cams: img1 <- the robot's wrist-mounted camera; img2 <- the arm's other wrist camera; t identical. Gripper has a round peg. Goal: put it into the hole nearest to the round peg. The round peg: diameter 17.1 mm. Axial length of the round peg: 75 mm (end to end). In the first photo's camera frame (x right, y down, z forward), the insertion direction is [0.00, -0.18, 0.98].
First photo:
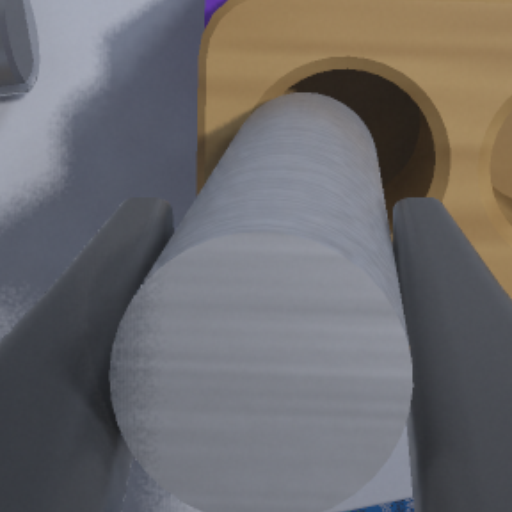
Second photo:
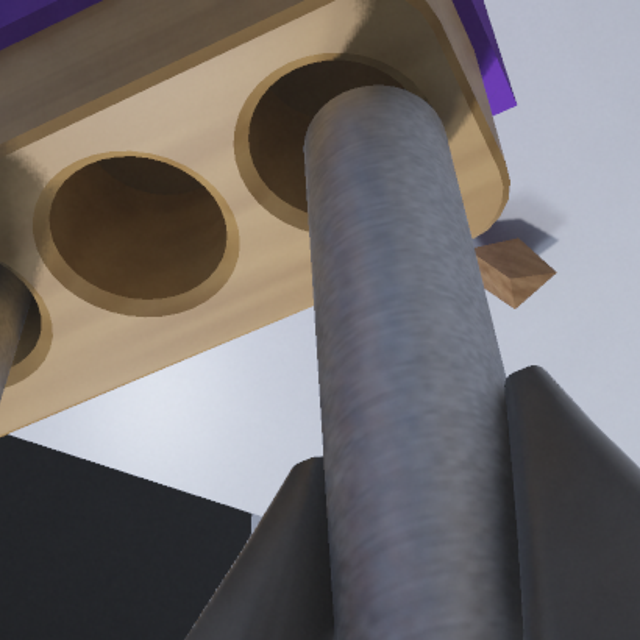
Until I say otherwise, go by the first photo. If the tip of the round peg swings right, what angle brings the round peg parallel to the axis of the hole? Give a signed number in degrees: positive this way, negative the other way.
-0.5
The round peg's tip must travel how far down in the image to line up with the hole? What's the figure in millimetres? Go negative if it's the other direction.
0
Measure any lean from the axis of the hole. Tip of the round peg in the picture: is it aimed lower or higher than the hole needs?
lower
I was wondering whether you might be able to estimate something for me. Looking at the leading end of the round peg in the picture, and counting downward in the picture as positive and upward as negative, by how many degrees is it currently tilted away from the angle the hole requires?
+2.4°
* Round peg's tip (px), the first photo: (304, 165)
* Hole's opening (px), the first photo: (344, 161)
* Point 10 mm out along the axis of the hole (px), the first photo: (345, 179)
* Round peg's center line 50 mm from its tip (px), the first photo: (282, 272)
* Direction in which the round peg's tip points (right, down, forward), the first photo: [0.01, -0.14, 0.99]
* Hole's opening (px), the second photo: (338, 149)
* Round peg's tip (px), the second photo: (376, 150)
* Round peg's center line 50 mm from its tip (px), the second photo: (424, 460)
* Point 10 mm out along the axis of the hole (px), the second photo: (341, 193)
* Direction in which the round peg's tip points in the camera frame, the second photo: [-0.15, -0.67, 0.72]
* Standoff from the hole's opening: 4 mm
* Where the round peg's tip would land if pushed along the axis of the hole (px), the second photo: (374, 135)
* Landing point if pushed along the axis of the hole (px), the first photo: (304, 159)
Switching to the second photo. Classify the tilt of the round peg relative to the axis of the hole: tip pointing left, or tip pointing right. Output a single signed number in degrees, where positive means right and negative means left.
-1.5
